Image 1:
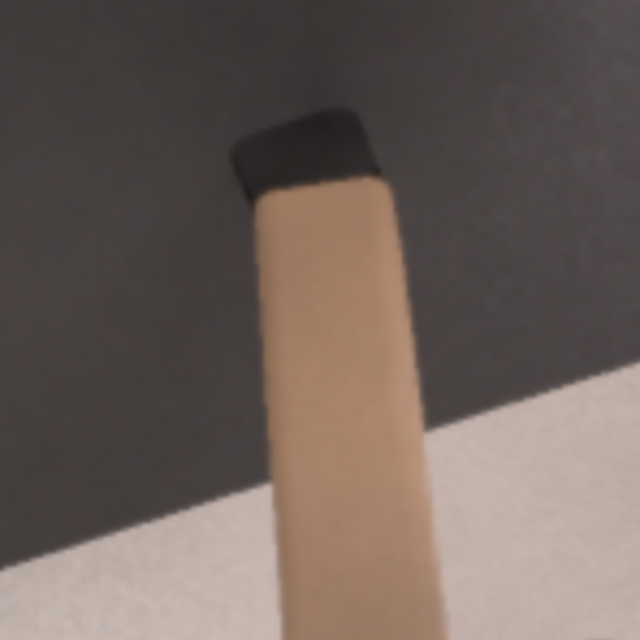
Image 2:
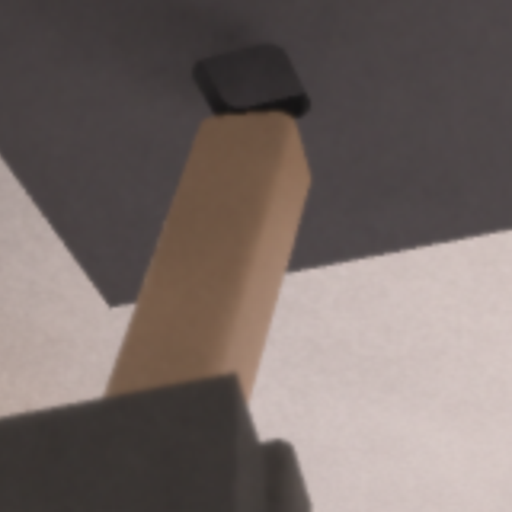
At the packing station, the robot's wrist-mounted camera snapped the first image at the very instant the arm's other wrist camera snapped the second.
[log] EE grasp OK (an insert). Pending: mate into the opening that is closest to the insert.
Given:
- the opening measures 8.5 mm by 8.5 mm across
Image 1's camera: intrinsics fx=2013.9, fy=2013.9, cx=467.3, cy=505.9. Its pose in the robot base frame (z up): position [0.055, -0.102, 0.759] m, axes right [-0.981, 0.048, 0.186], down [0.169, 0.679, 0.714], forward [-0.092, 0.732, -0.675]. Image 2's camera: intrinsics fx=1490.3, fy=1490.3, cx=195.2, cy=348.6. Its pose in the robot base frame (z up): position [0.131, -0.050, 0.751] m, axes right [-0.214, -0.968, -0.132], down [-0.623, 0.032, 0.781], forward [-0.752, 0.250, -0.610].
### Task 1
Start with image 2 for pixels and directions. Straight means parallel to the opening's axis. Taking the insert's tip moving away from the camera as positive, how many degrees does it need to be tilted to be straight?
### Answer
-3.1°
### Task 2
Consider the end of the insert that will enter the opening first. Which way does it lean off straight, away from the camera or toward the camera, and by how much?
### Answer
Away from the camera, 3.1°
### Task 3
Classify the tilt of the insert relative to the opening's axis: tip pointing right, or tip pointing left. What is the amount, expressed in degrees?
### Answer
Right, 5.9°
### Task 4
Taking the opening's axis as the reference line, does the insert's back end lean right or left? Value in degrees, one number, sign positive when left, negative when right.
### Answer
5.9
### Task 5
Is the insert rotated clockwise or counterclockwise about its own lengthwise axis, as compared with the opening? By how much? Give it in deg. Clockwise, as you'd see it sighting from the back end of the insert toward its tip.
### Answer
Clockwise, 8.2°
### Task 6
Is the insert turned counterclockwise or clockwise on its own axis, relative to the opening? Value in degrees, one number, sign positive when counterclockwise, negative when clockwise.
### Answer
-8.2
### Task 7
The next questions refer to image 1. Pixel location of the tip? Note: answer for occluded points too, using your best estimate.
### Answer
[329, 228]
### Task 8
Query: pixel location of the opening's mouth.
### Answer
[308, 174]
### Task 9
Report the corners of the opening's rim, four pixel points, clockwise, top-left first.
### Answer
[221, 144], [353, 99], [392, 203], [267, 244]
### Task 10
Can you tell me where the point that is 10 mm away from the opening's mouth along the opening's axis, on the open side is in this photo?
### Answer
[331, 276]
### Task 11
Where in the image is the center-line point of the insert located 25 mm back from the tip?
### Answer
[360, 562]
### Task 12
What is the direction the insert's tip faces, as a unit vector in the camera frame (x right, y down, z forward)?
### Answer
[-0.11, -0.78, 0.62]
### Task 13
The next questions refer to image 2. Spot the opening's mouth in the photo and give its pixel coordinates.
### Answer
[251, 89]
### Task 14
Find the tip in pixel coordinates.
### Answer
[256, 150]
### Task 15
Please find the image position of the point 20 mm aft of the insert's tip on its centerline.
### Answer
[200, 328]
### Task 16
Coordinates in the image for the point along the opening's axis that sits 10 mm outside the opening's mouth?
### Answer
[237, 174]
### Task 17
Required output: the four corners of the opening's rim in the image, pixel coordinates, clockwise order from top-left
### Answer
[184, 63], [279, 38], [316, 113], [225, 135]
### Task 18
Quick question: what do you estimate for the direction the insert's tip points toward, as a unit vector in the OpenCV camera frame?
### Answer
[0.23, -0.73, 0.65]
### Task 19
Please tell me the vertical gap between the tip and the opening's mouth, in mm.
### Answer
6.9 mm
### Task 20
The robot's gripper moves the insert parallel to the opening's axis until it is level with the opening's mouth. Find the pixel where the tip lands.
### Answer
[265, 91]
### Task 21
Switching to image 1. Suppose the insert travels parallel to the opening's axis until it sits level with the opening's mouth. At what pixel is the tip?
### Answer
[313, 158]
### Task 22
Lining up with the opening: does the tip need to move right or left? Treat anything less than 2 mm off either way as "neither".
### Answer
neither
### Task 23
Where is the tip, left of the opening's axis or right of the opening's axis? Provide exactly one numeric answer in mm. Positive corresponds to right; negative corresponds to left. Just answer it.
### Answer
0.5
